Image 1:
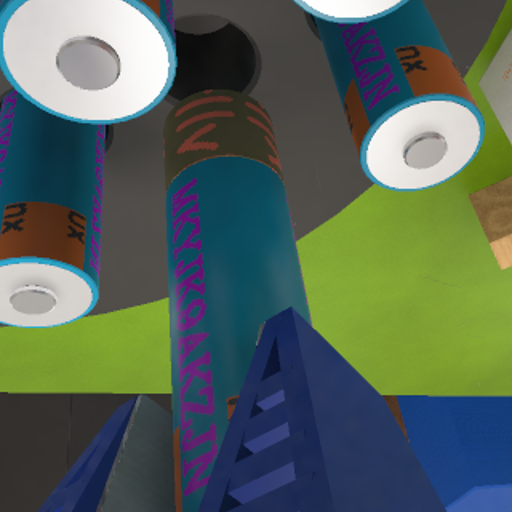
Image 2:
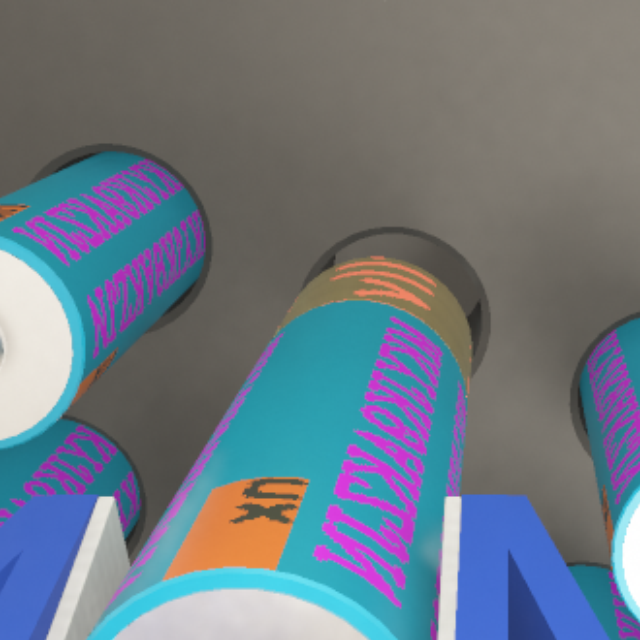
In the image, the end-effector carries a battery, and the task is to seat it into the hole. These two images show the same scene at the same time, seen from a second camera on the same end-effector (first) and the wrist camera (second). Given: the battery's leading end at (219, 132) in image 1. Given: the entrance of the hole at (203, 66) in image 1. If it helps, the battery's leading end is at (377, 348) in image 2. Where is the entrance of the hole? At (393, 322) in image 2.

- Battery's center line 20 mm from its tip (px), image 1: (229, 218)
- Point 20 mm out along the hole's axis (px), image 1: (211, 138)
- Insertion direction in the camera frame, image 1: [-0.21, -0.76, 0.61]
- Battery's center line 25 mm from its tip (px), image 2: (346, 442)
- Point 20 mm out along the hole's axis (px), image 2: (375, 378)
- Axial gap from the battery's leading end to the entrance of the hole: 16.9 mm
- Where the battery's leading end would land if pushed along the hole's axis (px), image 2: (392, 304)
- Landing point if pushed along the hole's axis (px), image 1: (211, 72)

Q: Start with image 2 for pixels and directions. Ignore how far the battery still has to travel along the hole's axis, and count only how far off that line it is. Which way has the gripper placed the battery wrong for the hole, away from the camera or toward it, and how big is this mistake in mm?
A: Toward the camera, 1.9 mm.

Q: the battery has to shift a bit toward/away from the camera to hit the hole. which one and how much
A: away, 1.9 mm

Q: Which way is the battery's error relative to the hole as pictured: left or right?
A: Left

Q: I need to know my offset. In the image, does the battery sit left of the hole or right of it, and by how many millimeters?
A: Left of it, 0.7 mm

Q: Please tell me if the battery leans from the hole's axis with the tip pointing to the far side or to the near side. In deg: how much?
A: 1° to the near side

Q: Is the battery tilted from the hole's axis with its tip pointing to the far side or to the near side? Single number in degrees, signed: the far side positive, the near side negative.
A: -1

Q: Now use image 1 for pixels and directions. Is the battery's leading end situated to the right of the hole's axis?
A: Yes

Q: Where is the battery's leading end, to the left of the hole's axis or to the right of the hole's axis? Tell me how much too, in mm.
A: 1.3 mm right
